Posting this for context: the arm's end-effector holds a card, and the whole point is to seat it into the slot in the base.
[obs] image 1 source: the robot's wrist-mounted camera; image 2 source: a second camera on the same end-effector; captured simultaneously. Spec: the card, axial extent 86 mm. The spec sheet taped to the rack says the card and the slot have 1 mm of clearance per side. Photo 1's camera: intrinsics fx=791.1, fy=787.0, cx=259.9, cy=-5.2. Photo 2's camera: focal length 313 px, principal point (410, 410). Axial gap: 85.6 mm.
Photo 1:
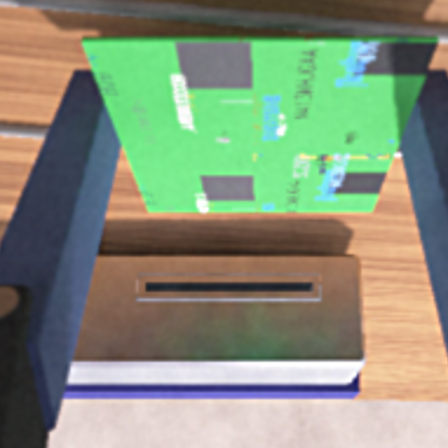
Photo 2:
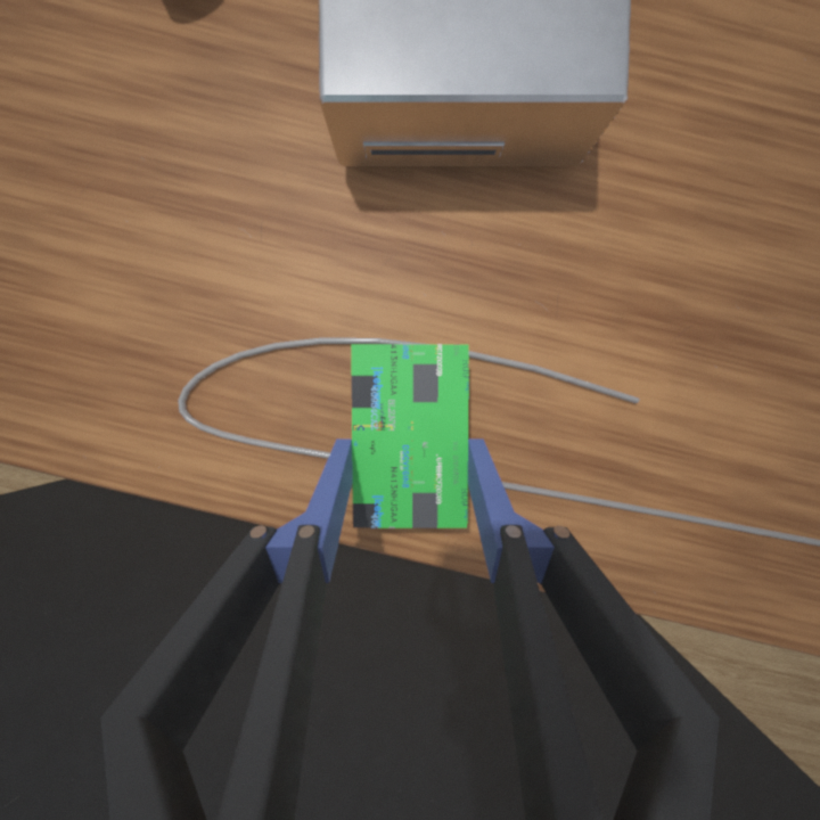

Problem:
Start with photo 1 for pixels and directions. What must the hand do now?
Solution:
Shift the card 10.5 mm left and 0.8 mm up in the image. Then push it straight in.
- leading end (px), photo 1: (260, 211)
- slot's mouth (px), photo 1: (229, 286)
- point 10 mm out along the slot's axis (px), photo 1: (227, 279)
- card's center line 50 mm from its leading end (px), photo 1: (260, 131)
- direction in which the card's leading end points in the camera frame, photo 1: [0.00, 0.54, 0.84]
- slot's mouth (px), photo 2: (433, 152)
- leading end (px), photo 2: (409, 344)
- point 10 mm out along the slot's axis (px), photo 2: (433, 175)
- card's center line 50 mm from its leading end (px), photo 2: (409, 452)
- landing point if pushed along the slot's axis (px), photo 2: (409, 150)
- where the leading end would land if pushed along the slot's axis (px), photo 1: (260, 289)
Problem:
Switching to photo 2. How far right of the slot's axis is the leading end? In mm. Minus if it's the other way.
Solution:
-10.4
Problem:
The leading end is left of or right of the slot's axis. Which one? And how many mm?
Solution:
left, 10.4 mm
